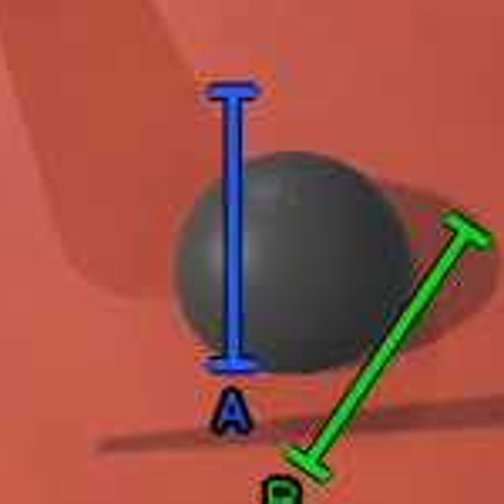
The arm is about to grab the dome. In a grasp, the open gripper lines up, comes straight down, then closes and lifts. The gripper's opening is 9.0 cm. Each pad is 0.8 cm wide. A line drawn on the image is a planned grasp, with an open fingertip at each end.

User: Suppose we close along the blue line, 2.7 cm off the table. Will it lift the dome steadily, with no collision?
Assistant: No
